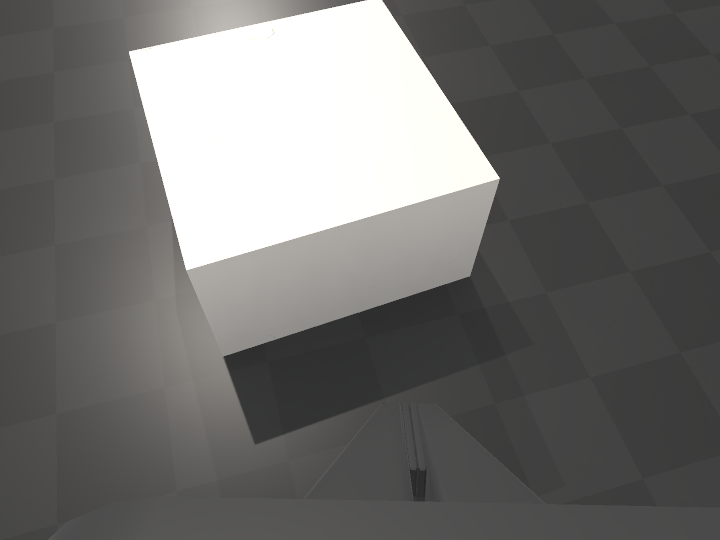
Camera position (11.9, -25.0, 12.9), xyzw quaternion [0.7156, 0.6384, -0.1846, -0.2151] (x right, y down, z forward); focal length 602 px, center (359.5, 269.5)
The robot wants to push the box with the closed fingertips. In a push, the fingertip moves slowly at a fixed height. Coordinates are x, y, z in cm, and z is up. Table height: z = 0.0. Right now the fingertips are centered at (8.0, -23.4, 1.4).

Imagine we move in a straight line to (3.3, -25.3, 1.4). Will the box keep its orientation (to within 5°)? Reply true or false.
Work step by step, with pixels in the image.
The push goes from (408, 414) to (300, 231).
In the image, it goes mostly up.
The center of mass is at (305, 167). Projected to the push's height, it's at (306, 180).
The push's line passes left of the center of mass.
Pushing up, left of the center of mass, turns it clockwise.
Answer: false

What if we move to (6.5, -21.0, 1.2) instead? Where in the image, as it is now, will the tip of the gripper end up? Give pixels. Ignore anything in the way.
(505, 337)
